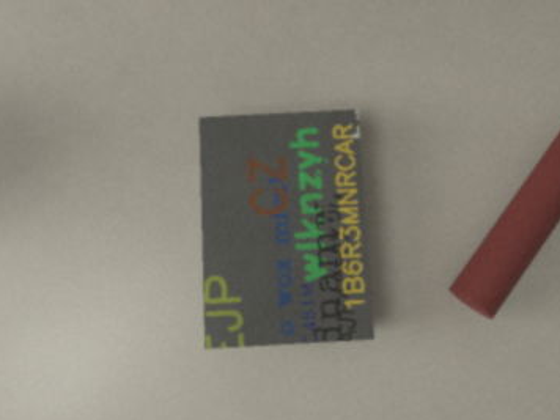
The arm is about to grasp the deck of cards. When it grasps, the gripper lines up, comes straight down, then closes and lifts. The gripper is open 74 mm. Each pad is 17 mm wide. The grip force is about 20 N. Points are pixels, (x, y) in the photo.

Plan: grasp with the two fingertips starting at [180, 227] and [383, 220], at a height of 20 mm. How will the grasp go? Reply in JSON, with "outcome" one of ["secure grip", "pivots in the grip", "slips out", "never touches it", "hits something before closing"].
{"outcome": "never touches it"}
